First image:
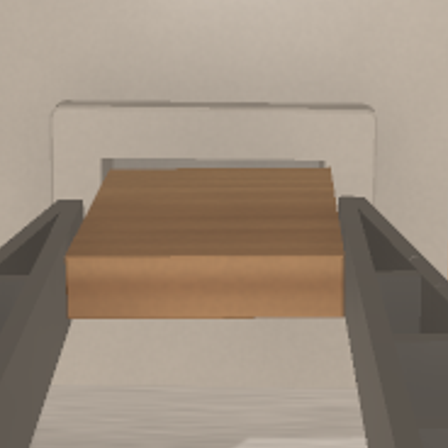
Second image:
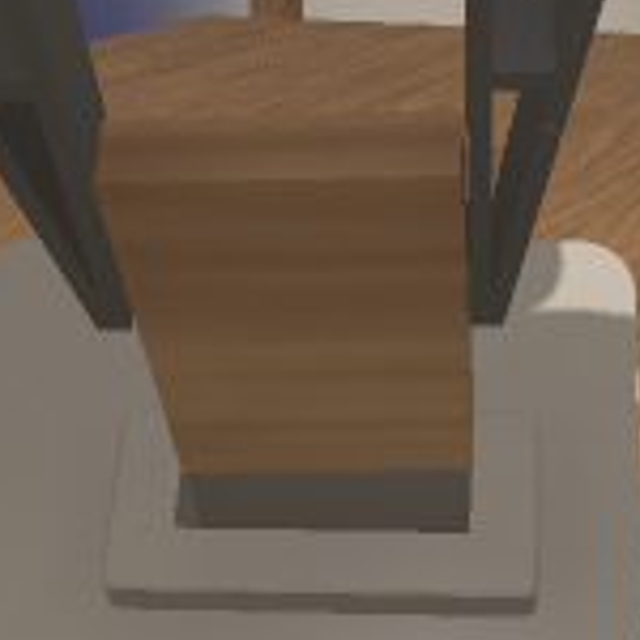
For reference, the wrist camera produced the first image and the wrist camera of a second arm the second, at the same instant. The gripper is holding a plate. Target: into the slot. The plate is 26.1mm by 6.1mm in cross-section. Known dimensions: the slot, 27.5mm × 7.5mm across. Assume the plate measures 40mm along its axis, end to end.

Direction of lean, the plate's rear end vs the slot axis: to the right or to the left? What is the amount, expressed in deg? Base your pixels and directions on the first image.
1 degree left

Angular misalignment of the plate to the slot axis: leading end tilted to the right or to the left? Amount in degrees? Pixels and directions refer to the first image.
1 degree right

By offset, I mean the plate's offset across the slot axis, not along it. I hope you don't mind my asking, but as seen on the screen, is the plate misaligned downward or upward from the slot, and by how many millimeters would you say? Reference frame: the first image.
Upward, 1.1 mm

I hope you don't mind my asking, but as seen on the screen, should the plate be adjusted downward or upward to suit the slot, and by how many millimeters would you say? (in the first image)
Downward, 1.1 mm

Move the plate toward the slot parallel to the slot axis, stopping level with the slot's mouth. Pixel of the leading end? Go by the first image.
(221,179)

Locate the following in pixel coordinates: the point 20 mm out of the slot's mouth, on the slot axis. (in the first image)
(208,228)

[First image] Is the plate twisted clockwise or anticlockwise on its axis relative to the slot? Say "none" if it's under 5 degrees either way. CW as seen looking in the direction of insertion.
none

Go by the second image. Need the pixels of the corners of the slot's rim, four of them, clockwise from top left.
(182,459), (471,463), (469,533), (173,527)

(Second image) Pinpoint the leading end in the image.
(329,443)

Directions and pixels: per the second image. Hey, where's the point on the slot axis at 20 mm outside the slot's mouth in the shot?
(304,374)

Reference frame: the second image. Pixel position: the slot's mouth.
(323,495)

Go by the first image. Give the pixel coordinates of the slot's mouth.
(213,188)

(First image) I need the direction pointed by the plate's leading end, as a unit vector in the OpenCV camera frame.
[0.02, -0.23, 0.97]

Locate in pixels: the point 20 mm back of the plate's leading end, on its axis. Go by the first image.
(213,235)

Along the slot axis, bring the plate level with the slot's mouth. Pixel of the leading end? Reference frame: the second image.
(334,485)

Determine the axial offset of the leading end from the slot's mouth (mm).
7.3

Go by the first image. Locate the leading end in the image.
(220,193)
